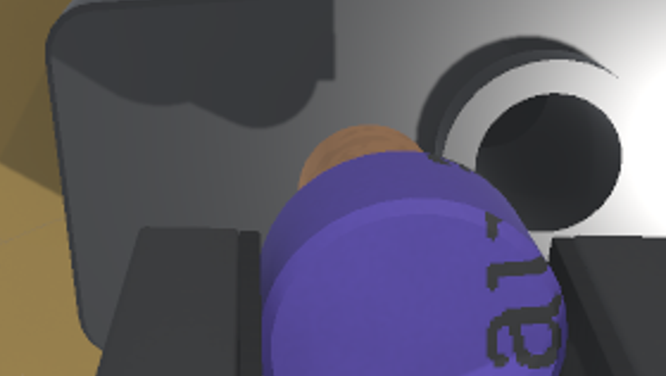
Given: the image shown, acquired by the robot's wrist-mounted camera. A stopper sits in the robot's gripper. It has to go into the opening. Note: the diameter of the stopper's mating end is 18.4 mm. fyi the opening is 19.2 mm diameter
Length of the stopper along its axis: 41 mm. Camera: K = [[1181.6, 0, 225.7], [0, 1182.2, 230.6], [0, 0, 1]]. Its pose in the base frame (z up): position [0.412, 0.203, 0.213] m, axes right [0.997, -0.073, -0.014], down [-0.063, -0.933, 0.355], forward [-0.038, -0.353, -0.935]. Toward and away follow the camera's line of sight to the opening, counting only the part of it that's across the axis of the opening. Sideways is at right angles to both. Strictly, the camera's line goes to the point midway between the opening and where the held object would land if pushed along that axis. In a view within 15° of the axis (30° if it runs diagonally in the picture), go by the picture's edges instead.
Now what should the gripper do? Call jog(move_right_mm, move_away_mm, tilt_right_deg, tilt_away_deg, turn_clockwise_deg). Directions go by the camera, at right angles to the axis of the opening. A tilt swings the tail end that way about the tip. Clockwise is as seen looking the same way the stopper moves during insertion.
jog(20.7, 16.0, 0, 0, 0)
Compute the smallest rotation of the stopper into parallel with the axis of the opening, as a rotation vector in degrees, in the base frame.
[0, 0, 0]
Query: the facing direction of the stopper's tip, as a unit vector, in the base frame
[0.00, 0.00, -1.00]
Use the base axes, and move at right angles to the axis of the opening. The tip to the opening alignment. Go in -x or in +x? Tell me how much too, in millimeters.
+x, 25.7 mm
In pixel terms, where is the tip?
(366, 189)
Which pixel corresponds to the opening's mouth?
(548, 164)
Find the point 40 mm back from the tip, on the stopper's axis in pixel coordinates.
(412, 344)
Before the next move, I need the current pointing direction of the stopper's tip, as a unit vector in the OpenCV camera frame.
[0.01, -0.36, 0.93]
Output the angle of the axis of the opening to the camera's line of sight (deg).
23 degrees
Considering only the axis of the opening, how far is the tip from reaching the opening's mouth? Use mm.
19.6 mm
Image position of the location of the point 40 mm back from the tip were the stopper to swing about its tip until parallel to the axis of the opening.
(412, 343)
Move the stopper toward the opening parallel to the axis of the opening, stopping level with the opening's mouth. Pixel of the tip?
(351, 141)
